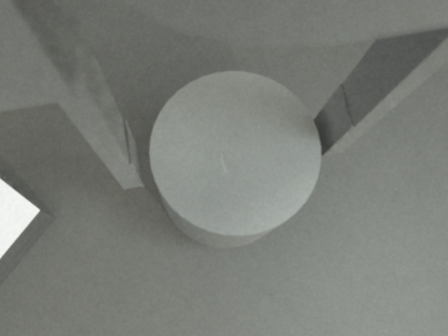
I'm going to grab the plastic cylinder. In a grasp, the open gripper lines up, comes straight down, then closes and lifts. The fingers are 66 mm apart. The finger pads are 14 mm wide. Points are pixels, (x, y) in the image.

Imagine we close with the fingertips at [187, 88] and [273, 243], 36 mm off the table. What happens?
It's held firmly, and lifts cleanly.
